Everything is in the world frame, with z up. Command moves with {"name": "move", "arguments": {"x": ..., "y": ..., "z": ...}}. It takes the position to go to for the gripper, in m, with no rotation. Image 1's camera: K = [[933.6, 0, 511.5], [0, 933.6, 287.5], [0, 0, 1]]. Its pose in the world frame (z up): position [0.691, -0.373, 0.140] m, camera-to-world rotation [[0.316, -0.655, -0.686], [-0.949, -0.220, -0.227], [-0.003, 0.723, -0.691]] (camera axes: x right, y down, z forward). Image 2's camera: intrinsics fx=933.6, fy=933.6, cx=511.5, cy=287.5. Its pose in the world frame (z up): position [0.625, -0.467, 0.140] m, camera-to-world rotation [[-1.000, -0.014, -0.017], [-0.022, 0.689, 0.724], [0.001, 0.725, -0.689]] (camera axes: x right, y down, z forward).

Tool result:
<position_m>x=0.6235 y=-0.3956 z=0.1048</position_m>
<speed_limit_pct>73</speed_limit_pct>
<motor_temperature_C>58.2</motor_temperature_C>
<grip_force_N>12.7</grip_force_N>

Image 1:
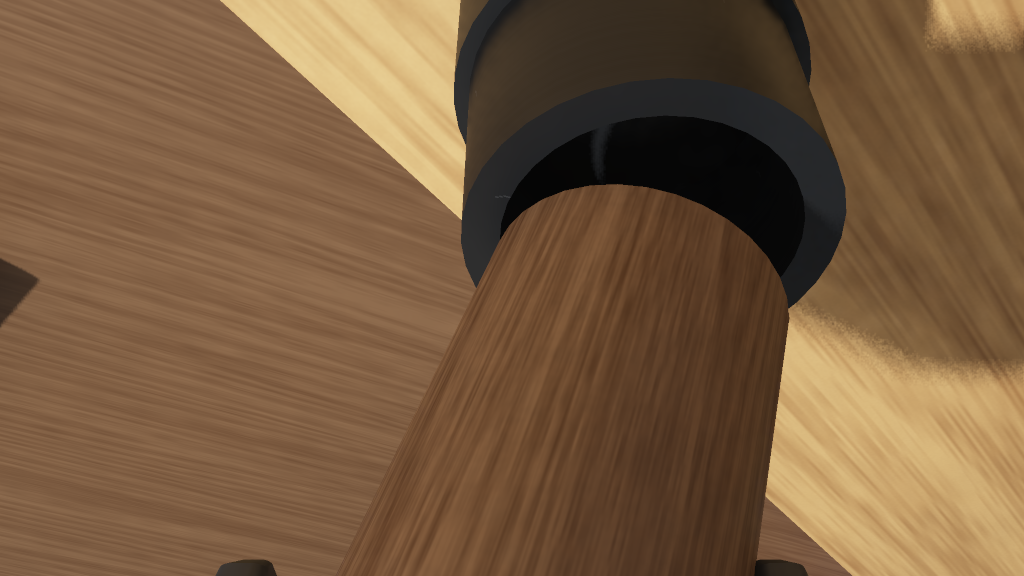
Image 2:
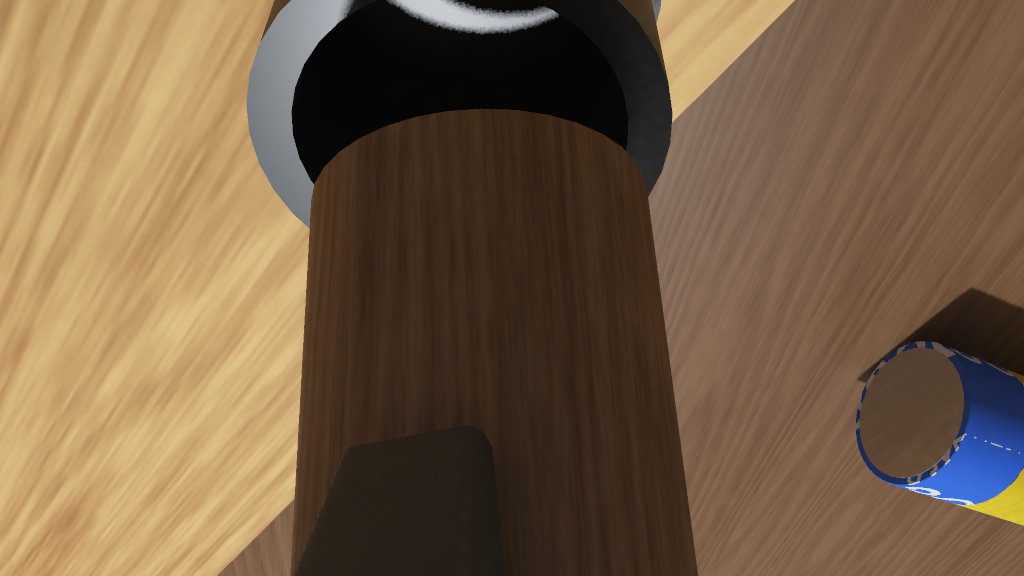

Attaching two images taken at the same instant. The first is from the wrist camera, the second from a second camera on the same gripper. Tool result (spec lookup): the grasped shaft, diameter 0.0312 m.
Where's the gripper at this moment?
x=0.6235 y=-0.3956 z=0.1048
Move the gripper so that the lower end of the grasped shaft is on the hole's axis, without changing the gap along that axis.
{"name": "move", "arguments": {"x": 0.6257, "y": -0.3974, "z": 0.1048}}
